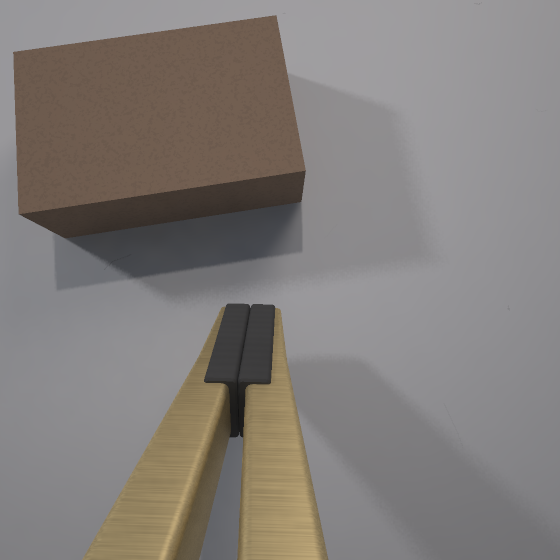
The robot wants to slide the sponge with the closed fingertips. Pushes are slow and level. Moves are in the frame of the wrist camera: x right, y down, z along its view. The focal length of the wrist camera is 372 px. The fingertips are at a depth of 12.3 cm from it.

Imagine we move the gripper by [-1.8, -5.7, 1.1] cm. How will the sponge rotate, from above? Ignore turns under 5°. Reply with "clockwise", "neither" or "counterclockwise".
counterclockwise

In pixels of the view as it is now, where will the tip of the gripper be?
[204, 166]

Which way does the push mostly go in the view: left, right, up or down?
up
